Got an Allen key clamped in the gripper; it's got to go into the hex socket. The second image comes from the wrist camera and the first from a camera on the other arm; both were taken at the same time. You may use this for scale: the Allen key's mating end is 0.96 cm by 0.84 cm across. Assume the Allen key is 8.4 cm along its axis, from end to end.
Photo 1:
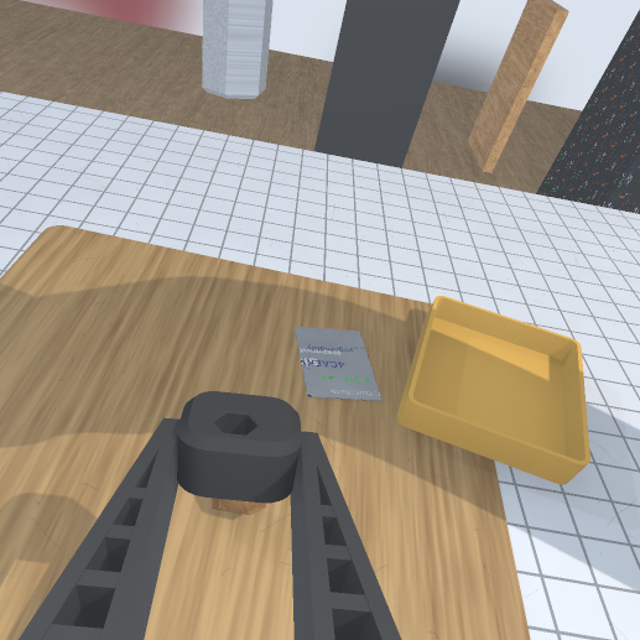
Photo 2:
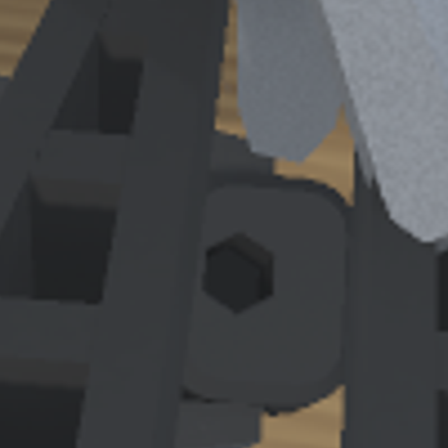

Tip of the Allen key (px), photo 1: x=234, y=92
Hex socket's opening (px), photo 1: x=235, y=422
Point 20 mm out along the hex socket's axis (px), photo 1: x=243, y=341
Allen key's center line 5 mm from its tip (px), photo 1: x=236, y=49
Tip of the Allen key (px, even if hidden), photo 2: x=286, y=117
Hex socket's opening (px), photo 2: x=239, y=272
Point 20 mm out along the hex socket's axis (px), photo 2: x=268, y=244
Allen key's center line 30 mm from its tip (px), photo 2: x=294, y=24
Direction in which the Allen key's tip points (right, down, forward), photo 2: [-0.06, 0.38, 0.92]
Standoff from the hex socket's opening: 61.3 mm
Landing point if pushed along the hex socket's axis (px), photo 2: x=195, y=232
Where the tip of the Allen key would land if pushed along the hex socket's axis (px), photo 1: x=213, y=435
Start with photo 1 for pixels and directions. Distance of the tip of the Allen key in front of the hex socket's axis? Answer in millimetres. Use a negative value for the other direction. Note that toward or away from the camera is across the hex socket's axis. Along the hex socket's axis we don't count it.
5.9
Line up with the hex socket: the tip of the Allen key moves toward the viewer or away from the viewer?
Away
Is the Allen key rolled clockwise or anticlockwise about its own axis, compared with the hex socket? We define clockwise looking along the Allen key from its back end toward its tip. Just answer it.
Anticlockwise
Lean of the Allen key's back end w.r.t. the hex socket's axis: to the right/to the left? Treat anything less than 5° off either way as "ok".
ok
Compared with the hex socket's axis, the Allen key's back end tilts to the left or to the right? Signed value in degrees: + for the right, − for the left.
0
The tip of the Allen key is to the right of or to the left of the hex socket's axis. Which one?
Left
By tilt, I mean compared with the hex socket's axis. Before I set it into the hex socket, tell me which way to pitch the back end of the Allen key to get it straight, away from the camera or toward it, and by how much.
Away from the camera by 10°
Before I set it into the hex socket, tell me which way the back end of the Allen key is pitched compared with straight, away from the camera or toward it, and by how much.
Toward the camera by 10°
